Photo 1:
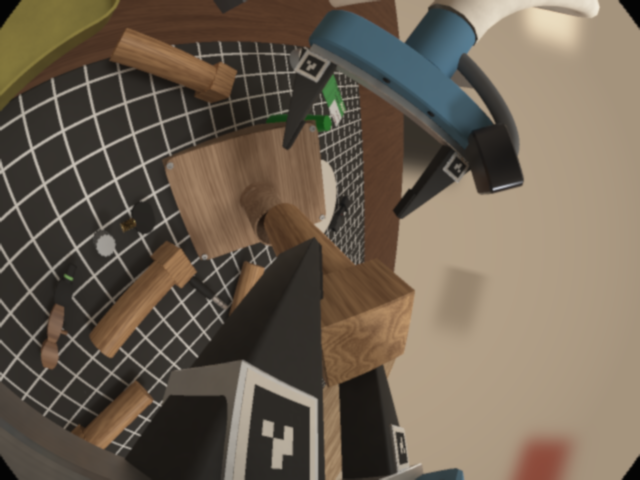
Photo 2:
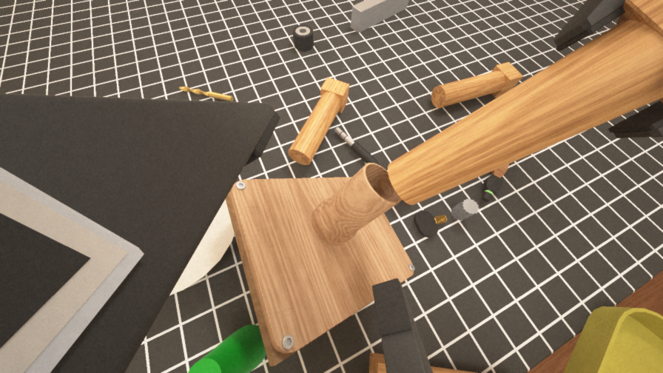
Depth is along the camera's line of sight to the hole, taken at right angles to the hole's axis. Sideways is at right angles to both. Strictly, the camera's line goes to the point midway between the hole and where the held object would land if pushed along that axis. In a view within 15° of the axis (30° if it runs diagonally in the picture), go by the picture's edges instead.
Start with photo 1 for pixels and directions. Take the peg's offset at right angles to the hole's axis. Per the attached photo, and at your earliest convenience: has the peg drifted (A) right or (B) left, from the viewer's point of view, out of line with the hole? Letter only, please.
A

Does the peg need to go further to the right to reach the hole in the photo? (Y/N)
N

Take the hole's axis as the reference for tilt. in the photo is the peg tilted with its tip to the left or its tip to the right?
right

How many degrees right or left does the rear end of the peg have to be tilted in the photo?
5° right.

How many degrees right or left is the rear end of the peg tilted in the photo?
5° left.

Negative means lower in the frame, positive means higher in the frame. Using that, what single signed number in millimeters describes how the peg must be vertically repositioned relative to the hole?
-9.1 mm

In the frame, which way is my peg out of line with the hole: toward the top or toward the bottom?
top

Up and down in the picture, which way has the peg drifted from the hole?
Up

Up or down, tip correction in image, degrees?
Up 8°

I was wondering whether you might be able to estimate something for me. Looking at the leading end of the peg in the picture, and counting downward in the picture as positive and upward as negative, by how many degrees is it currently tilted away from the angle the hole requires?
+8°
